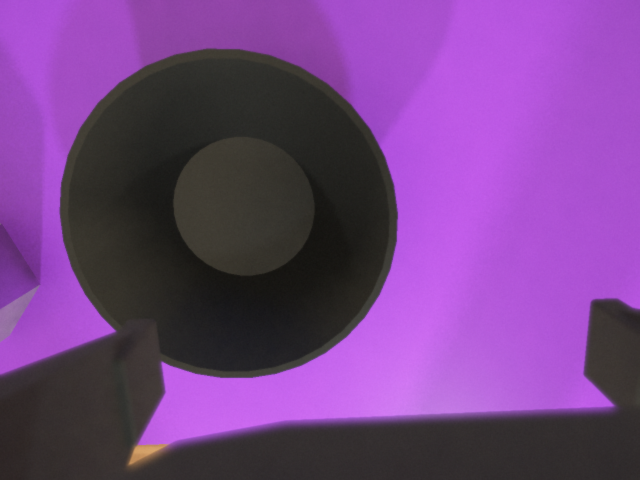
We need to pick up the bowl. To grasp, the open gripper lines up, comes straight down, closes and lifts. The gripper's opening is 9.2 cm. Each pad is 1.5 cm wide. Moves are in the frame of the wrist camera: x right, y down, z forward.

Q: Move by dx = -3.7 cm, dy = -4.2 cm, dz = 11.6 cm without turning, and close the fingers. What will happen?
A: A finger hits the bowl on the way in.

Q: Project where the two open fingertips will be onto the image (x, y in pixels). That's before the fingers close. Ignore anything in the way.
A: [163, 202] and [366, 193]

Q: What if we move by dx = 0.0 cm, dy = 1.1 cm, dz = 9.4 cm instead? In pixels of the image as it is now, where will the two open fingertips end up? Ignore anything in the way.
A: [235, 328] and [461, 318]

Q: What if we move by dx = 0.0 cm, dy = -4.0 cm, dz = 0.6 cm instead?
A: [169, 175] and [571, 157]
